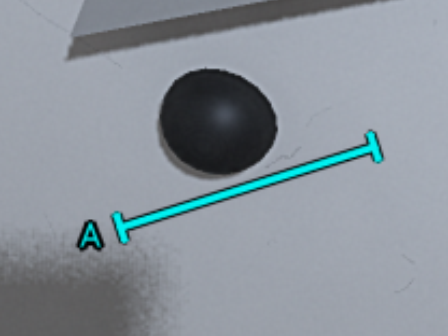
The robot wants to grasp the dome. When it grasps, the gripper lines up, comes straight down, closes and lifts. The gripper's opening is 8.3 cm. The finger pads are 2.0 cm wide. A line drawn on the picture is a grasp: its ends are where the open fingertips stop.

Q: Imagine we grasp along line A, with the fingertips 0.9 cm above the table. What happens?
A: It slips out as the fingers close.
